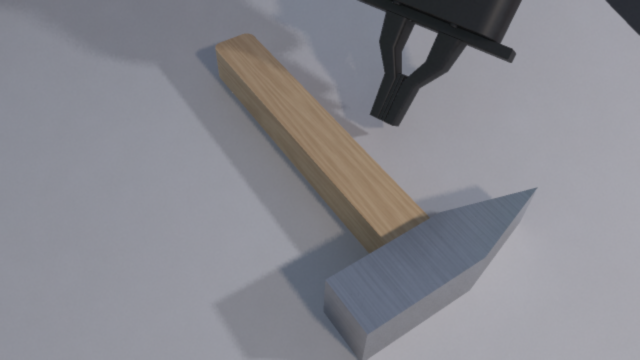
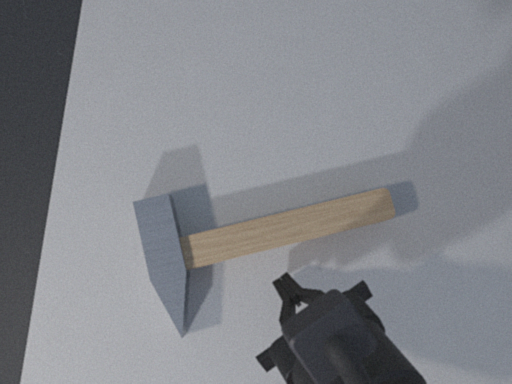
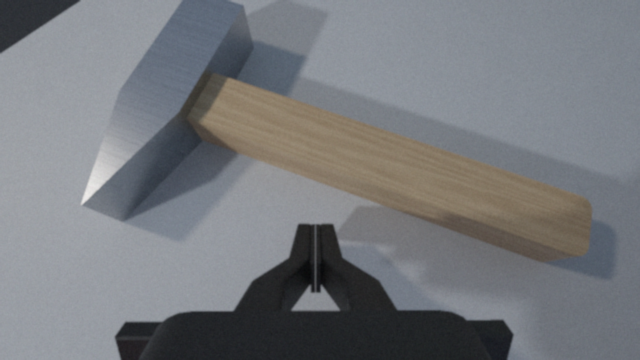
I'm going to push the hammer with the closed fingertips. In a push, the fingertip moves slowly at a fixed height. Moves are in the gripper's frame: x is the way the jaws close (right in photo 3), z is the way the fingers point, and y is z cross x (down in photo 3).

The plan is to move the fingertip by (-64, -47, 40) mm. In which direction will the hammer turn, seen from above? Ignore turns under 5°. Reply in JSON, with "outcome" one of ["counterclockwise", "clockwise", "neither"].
{"outcome": "neither"}

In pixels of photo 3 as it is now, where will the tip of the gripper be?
(185, 110)

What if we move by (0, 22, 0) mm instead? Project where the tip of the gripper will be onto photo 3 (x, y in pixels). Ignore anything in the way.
(315, 279)
